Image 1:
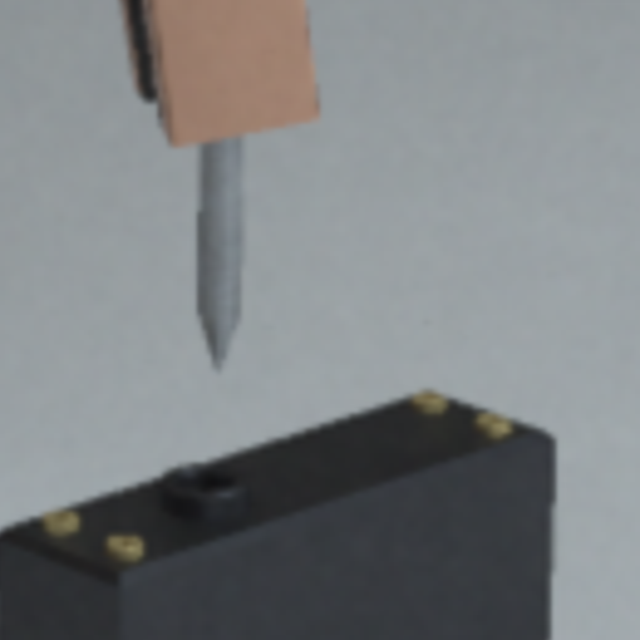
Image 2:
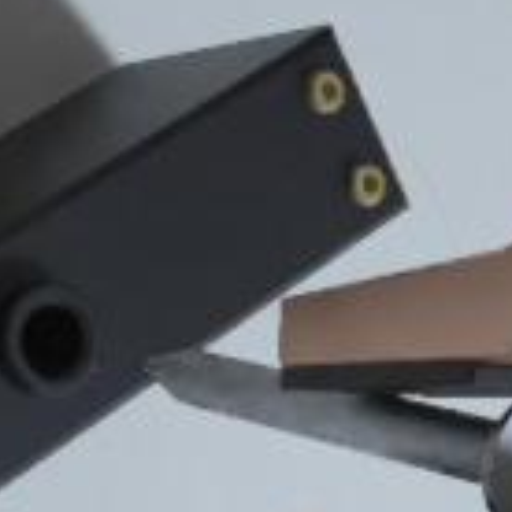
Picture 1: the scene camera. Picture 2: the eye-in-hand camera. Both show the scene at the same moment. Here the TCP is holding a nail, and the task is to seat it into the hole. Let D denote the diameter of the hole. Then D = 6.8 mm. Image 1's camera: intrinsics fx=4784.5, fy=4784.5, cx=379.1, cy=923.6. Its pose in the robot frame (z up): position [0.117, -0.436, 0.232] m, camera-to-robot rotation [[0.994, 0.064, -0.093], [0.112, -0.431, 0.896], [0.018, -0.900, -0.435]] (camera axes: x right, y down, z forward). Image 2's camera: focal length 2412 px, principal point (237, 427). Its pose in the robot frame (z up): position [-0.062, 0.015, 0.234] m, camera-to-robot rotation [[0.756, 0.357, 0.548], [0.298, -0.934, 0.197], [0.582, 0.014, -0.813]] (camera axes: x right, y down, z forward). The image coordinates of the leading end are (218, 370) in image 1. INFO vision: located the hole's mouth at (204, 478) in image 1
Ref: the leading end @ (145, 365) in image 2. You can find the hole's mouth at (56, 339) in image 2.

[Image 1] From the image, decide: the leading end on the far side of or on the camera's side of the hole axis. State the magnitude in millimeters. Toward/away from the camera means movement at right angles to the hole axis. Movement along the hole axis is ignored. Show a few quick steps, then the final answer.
Image 1: leading end at (218, 370), hole at (204, 478)
Image 2: leading end at (145, 365), hole at (56, 339)
Let g be the gap along the axis, d the offset away from image 1's camera, and s the offset to the right in image 1
s ≈ 1.5 mm
In image 1 it looks 11.9 mm out along the axis: 0.94 g + 0.35 d = 11.9
In image 2 it looks 2.5 mm across the axis (down is positive): -0.96 d + 0.27 s = 2.5
Solving: g = 13.5 mm, d = -2.2 mm
Answer: 2.2 mm to the camera's side
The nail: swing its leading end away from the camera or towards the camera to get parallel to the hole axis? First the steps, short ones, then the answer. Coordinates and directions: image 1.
If it were straight, the nail would be seen about 71° from end-on
It's seen about 63° from end-on
Its tail end leans 71 - 63 = 8° towards the camera, so its leading end points away from the camera
Answer: towards
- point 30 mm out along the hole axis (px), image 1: (205, 219)
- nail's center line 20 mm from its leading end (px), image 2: (275, 398)
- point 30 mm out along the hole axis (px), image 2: (247, 333)
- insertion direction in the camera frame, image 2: [-0.58, -0.01, 0.81]
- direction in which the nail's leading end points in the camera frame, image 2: [-0.56, -0.16, 0.82]
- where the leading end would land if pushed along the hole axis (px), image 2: (65, 366)
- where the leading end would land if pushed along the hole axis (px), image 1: (218, 485)
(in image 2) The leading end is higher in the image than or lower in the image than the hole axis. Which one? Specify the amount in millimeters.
2.5 mm lower
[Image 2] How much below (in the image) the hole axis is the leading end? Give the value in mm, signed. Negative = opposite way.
+2.5
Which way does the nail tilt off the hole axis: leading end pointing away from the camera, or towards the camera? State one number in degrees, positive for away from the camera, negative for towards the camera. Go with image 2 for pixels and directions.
+2
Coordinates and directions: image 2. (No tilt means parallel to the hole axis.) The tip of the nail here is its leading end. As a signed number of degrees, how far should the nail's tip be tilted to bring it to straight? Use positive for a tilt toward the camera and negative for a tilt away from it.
+2°
